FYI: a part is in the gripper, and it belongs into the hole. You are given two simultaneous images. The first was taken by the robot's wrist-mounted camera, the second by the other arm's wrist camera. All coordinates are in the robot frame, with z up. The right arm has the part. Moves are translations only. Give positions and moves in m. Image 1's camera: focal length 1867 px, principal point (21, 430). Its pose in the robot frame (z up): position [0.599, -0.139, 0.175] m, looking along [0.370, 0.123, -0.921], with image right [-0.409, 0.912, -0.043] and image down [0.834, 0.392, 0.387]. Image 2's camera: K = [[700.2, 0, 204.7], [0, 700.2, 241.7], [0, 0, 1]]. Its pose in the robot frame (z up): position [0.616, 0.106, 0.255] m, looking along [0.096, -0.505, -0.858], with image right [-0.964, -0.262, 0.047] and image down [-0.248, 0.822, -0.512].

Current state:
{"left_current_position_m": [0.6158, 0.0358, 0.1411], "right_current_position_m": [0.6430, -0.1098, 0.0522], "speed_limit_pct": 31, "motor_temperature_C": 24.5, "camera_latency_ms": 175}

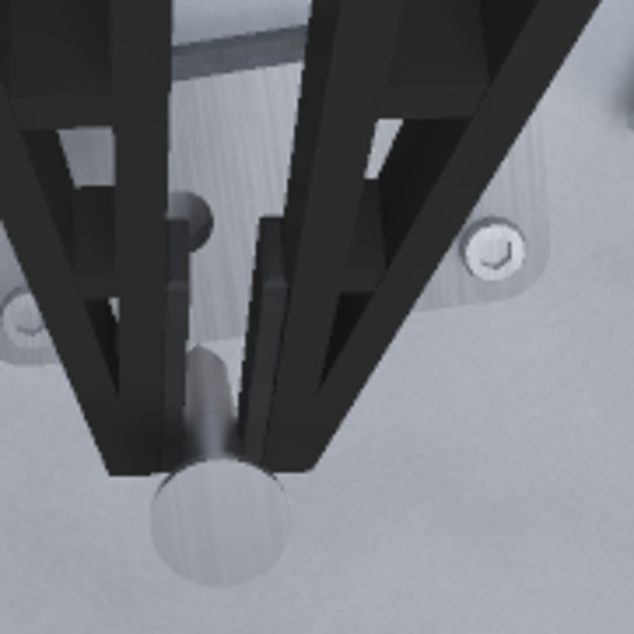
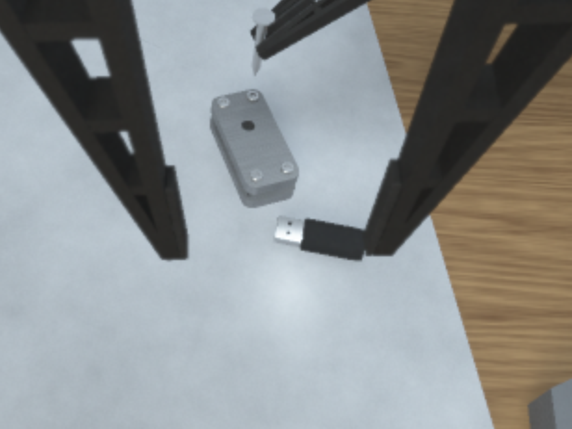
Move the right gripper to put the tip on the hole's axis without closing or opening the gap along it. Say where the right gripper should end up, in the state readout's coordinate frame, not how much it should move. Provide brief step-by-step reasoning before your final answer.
Now at [0.6430, -0.1098, 0.0522]
Move by [-0.0003, -0.0005, 0.0000]
x: 0.6430 - 0.0003 = 0.6427
y: -0.1098 - 0.0005 = -0.1103
z: 0.0522 + 0.0000 = 0.0522
=> [0.6427, -0.1103, 0.0522]
